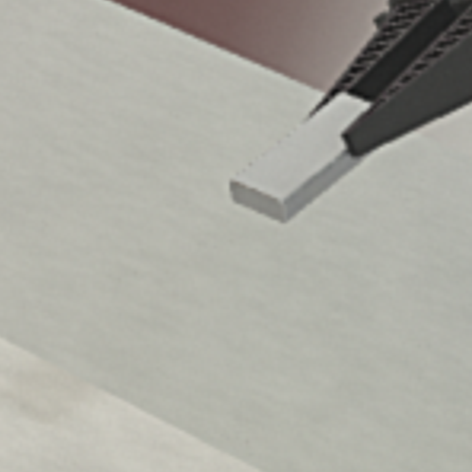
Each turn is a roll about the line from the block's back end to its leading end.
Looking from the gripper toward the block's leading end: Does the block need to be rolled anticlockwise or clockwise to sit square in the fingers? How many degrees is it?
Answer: clockwise, 28 degrees
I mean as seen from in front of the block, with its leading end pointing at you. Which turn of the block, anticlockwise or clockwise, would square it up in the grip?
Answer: anticlockwise
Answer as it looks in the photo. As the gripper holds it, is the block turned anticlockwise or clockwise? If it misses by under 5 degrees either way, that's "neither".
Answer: clockwise
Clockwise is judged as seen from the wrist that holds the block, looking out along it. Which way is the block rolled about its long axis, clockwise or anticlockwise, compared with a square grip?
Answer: anticlockwise
